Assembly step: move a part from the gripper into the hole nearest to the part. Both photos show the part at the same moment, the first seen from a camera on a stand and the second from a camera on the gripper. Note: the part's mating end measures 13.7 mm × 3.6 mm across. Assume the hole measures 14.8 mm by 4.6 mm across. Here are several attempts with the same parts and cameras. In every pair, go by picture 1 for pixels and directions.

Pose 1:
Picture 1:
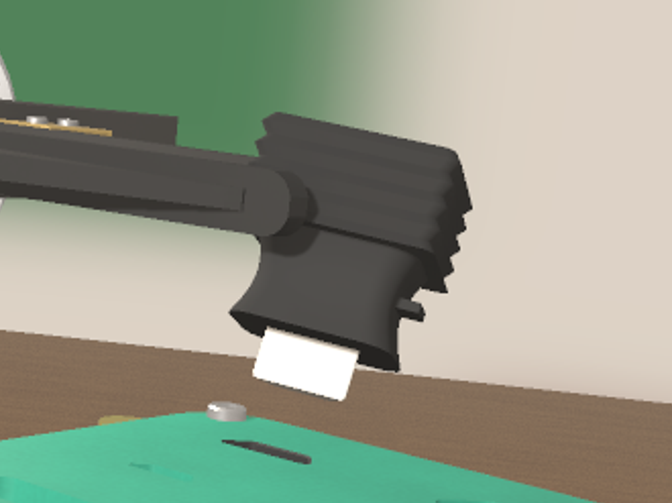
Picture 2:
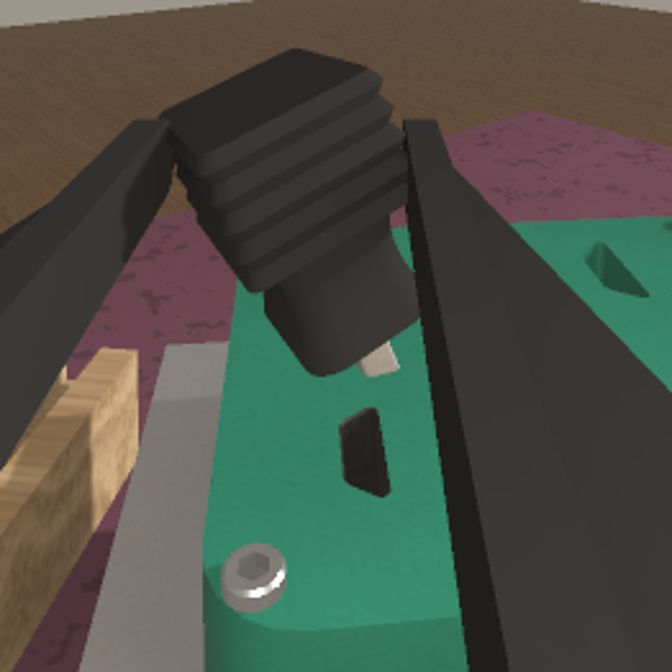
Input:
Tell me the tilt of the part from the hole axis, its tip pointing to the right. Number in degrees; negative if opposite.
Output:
-11
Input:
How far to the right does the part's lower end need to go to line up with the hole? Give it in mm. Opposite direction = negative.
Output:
-3
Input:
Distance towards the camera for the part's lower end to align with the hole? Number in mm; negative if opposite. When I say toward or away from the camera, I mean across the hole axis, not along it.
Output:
-3
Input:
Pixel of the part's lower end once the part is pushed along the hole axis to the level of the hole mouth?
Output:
[292, 457]

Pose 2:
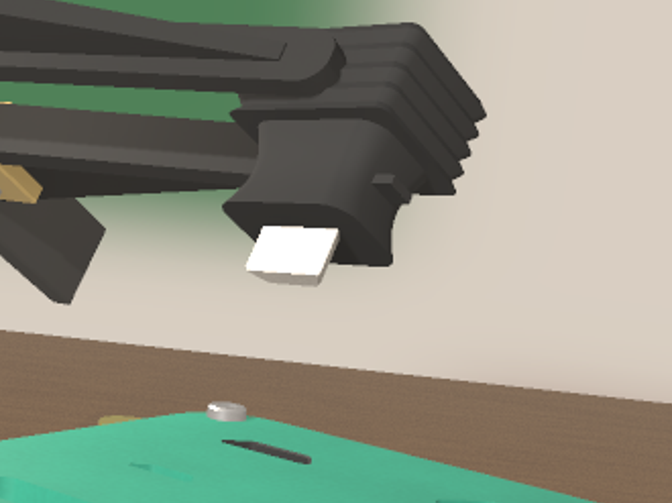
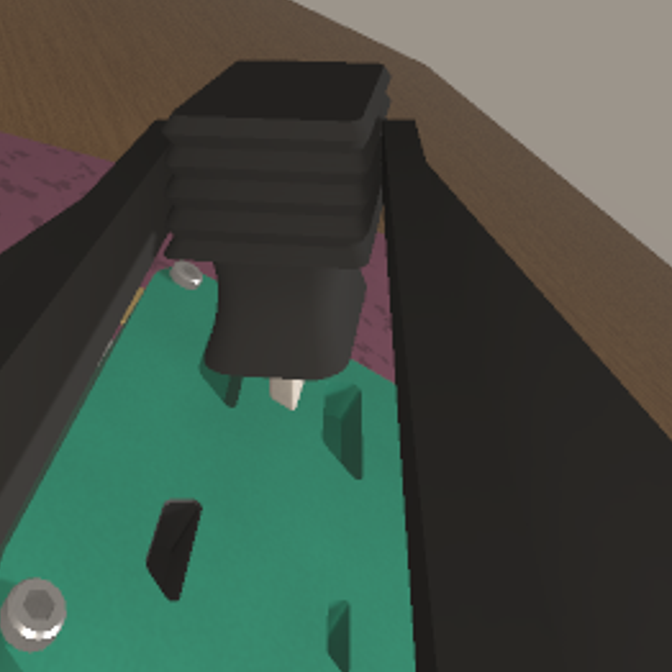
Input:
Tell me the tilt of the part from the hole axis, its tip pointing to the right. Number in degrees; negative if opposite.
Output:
-16
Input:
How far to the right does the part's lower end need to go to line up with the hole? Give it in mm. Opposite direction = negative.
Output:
0
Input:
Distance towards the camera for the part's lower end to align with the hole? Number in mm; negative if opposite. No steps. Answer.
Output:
-2
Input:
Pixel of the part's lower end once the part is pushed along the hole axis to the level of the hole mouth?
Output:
[268, 453]

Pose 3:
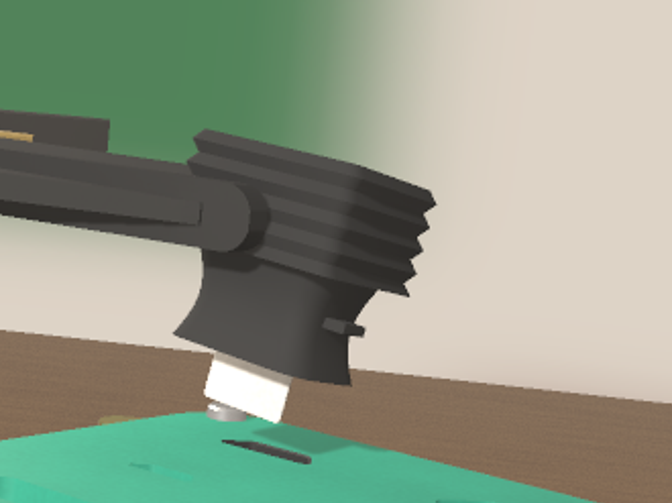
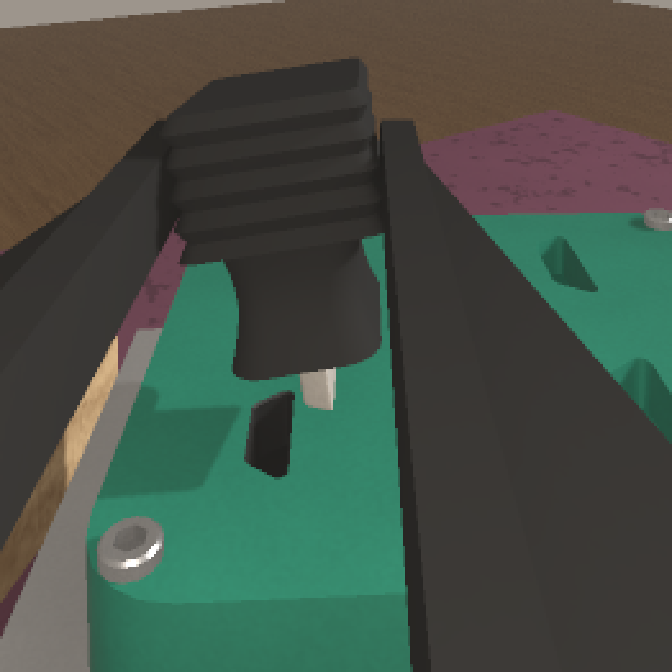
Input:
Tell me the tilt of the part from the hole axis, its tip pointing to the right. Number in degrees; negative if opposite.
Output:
-9
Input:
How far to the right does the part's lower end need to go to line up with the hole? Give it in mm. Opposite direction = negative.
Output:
4
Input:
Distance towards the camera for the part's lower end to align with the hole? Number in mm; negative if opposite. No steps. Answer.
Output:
-5
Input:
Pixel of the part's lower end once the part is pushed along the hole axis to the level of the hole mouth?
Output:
[242, 454]

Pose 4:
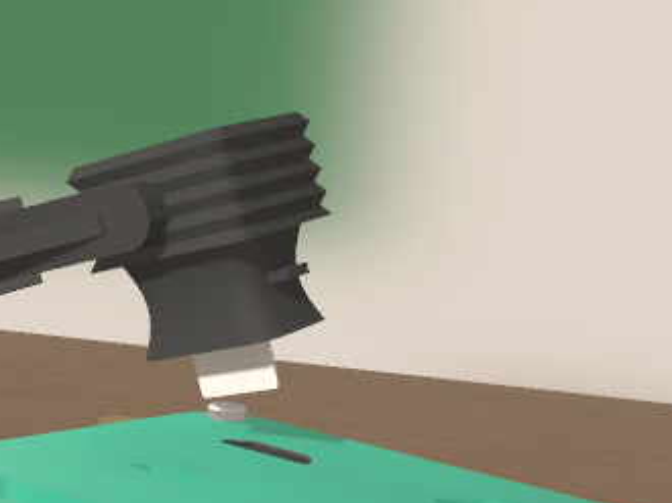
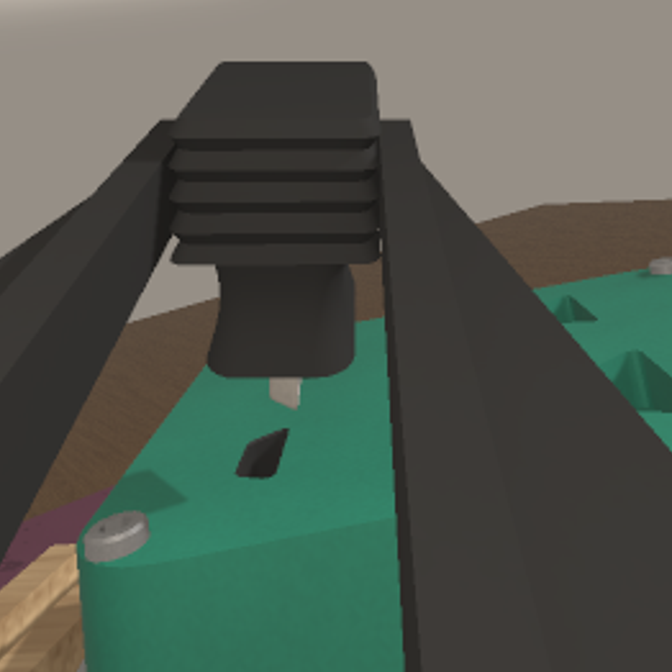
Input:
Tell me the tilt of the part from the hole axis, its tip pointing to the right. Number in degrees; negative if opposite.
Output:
20
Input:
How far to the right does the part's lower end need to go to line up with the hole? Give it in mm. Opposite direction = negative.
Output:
4
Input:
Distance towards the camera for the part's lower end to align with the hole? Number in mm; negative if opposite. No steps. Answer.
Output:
-3
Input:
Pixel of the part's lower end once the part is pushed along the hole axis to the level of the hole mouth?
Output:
[240, 451]

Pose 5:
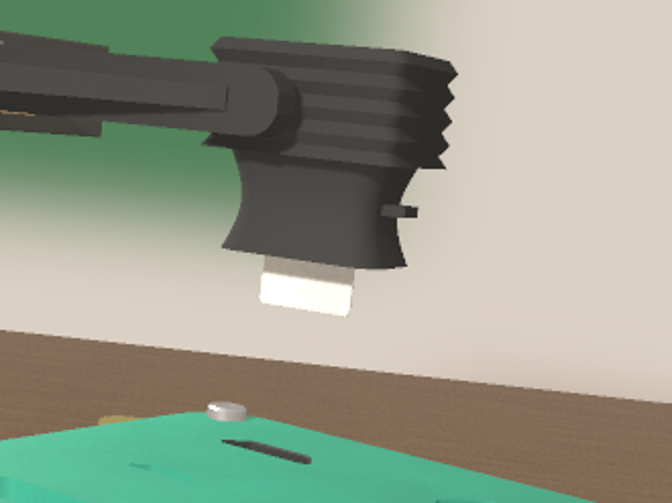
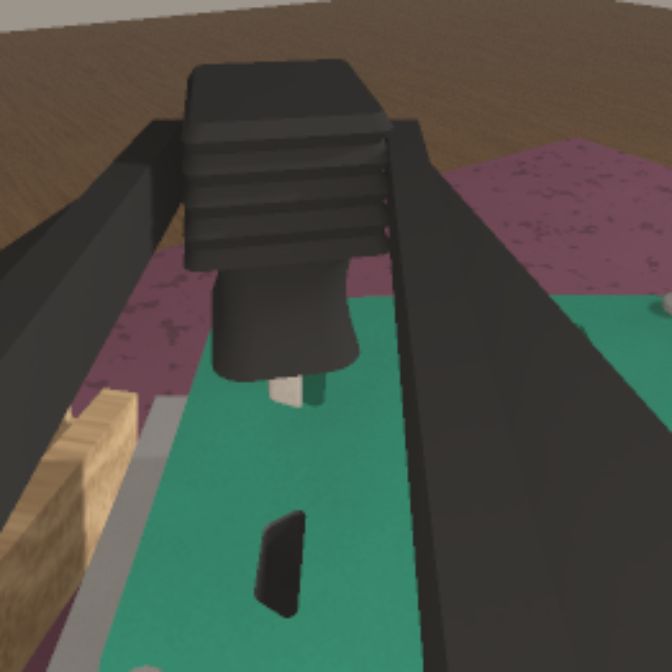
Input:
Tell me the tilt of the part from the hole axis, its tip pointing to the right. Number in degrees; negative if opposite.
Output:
0
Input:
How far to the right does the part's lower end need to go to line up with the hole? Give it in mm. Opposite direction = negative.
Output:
-3
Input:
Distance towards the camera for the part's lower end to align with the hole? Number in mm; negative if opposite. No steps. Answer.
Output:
-2
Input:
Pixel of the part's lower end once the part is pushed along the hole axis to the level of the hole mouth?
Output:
[292, 455]

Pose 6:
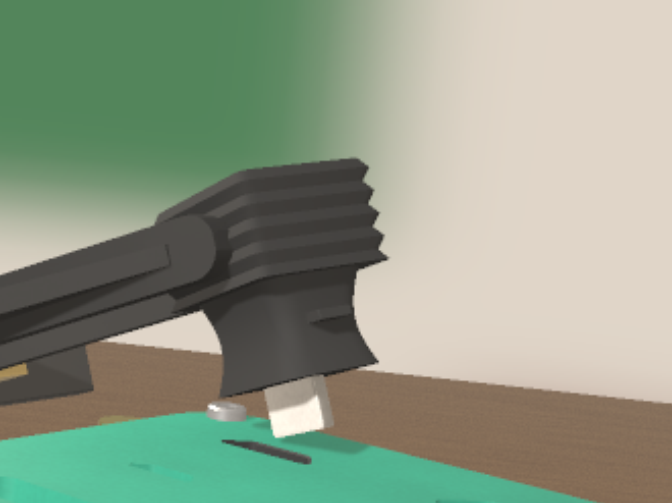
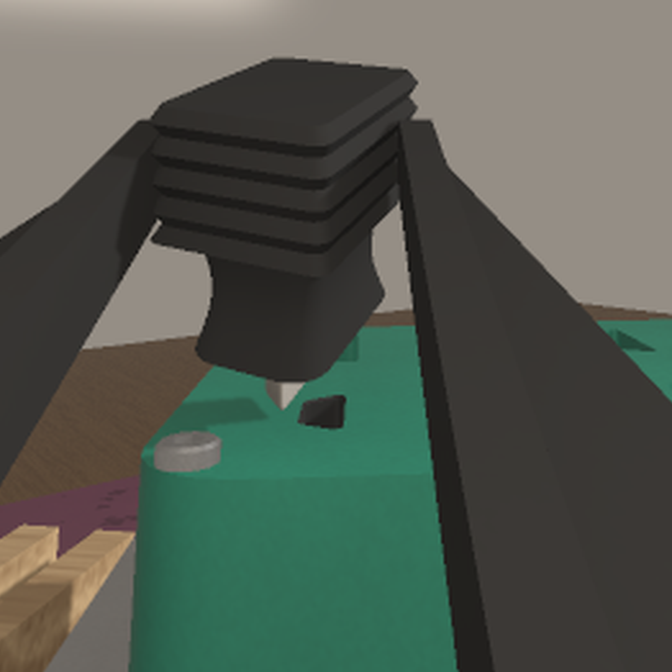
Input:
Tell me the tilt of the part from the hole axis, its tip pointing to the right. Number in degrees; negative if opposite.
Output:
18
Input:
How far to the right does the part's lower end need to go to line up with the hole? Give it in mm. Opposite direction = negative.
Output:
-5
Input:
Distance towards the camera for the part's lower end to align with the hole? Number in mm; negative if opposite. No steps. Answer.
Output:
1
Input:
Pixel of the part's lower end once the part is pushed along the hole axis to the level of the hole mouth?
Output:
[305, 453]
